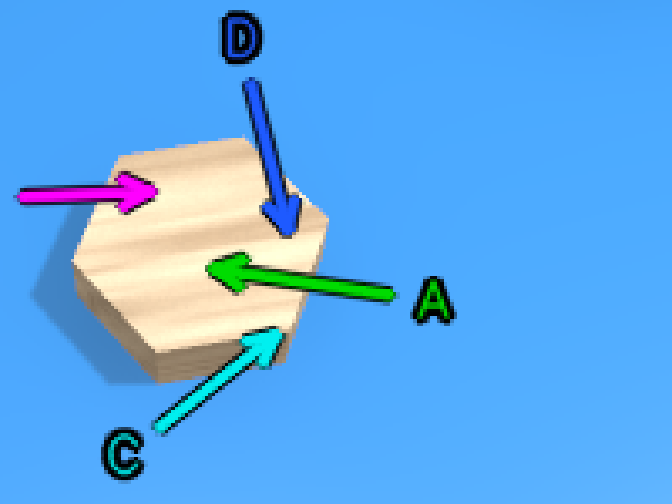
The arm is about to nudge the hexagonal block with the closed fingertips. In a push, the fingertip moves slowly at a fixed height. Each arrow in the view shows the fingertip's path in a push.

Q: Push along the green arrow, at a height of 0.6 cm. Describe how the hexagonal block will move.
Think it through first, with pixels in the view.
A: The push goes from [389, 294] to [215, 269].
In the view, it goes mostly left.
The center of mass is at [200, 258]. Projected to the push's height, it's at [200, 264].
The push's line passes through the center of mass.
Pushing left, through the center of mass, slides it with almost no turn.
Answer: It slides along with almost no turn.
